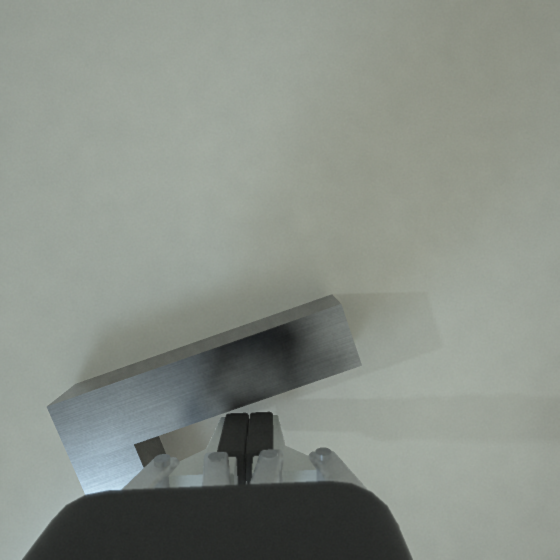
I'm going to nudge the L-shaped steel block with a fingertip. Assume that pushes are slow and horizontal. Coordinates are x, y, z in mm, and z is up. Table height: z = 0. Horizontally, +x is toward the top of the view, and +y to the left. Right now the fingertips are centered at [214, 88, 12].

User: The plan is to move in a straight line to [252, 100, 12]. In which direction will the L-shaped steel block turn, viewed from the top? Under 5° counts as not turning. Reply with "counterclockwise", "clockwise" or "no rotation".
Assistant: counterclockwise

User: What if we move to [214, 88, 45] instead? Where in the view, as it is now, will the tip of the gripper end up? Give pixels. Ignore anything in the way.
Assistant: [243, 484]
